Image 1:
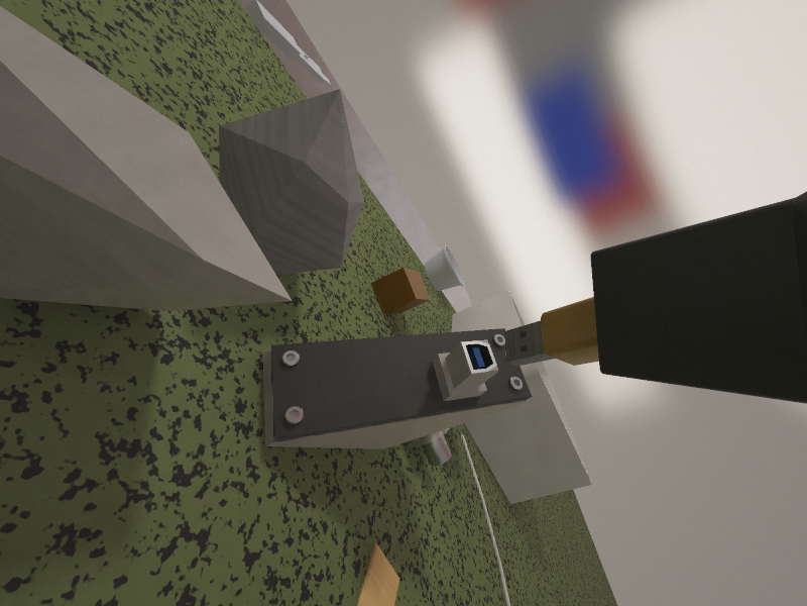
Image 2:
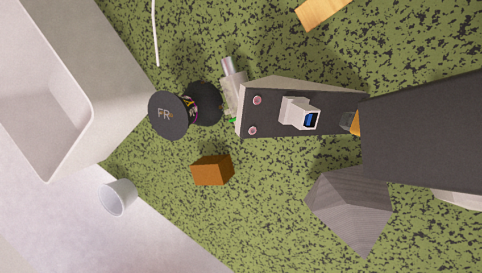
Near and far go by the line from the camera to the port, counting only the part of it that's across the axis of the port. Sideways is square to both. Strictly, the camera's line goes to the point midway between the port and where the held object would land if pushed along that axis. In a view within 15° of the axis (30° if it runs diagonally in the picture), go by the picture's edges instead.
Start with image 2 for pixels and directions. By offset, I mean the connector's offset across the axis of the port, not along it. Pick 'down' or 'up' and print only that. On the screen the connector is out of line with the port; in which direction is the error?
up
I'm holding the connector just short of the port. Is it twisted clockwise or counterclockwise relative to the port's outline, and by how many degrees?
Clockwise, 14 degrees.
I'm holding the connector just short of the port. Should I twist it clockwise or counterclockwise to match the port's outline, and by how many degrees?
Counterclockwise, 14 degrees.
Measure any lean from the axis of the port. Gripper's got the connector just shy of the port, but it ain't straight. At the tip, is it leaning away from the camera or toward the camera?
Away
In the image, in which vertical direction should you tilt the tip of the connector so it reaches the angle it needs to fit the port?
Up
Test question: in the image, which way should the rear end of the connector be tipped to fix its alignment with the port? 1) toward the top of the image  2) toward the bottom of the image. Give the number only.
2
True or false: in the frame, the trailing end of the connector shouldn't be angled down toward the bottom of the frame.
False
